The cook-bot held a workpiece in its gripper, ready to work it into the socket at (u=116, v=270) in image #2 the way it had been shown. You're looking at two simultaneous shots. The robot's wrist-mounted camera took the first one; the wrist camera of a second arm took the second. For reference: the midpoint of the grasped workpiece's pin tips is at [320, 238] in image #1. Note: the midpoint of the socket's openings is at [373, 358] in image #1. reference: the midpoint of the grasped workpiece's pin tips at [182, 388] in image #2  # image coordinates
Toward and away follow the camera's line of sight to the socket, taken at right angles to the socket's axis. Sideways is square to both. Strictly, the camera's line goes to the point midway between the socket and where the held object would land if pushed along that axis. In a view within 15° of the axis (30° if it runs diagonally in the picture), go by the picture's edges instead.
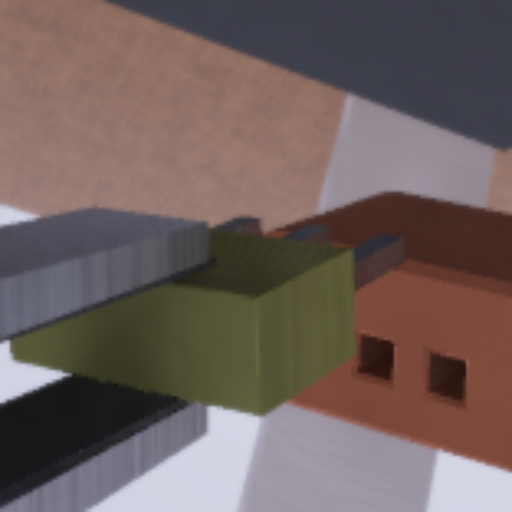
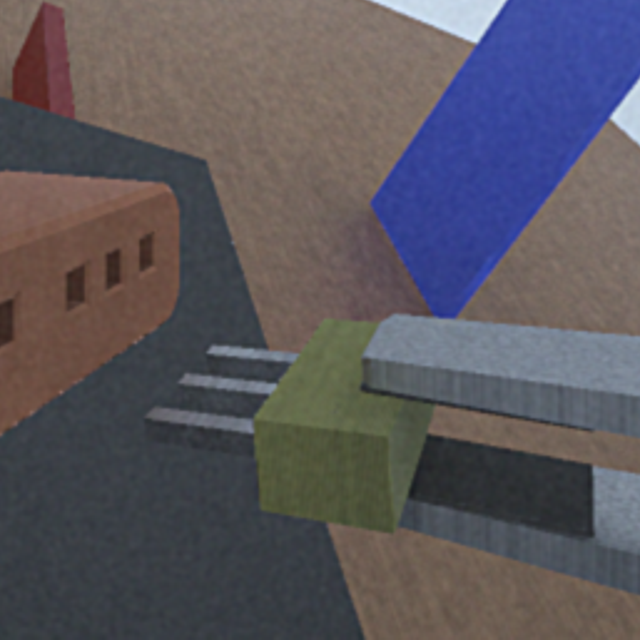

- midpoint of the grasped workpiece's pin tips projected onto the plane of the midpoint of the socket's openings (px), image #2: [128, 378]

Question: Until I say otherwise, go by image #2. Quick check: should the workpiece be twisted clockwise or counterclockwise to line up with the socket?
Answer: clockwise

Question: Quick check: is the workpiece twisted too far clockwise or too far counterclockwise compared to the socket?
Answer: counterclockwise
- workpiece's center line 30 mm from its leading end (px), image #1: [175, 307]
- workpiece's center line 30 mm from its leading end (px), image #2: [360, 410]
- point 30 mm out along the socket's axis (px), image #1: [248, 432]

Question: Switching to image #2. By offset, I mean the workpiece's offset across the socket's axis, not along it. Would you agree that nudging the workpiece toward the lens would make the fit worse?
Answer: No

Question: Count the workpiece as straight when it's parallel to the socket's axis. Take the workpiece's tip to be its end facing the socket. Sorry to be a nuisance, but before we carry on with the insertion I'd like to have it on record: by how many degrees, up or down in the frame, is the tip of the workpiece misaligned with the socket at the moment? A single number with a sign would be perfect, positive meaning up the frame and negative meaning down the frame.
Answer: -3°
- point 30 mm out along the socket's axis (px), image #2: [287, 292]

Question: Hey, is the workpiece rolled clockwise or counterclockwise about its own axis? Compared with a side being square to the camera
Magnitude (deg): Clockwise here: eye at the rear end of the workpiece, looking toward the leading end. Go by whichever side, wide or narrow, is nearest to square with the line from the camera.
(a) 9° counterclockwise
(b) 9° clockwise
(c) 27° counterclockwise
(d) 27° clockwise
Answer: c
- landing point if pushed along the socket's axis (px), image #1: [359, 223]

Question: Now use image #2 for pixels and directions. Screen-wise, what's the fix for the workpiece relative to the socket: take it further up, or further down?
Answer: Take it further up on the screen.
